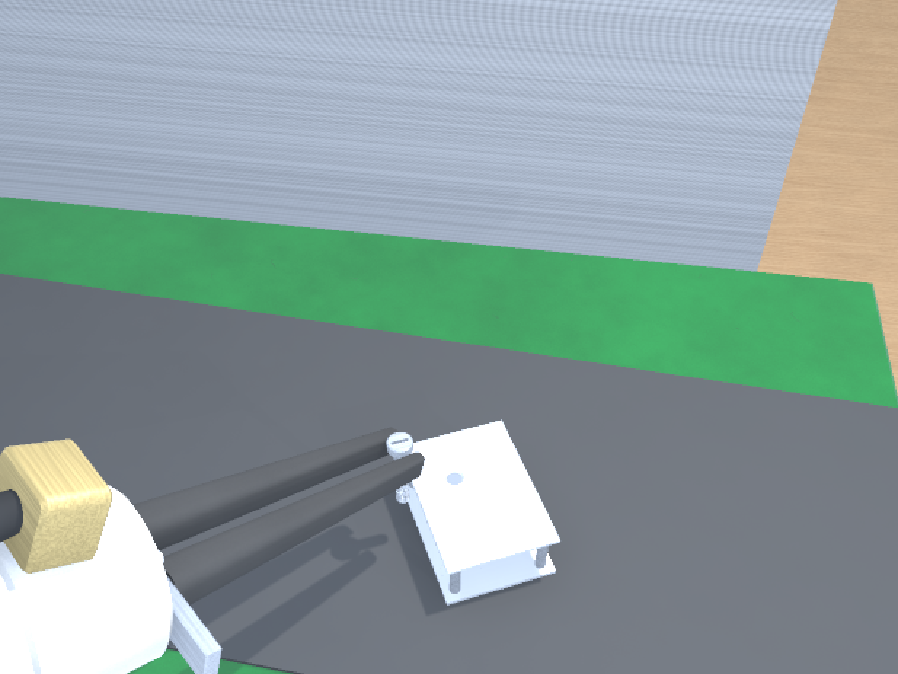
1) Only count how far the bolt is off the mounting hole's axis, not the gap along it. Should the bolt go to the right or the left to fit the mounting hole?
It should go to the right.

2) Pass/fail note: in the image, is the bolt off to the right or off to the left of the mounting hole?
Off to the left

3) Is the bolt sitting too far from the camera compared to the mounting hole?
No

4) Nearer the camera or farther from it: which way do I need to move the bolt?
Farther from it.

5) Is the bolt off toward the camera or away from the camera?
toward the camera
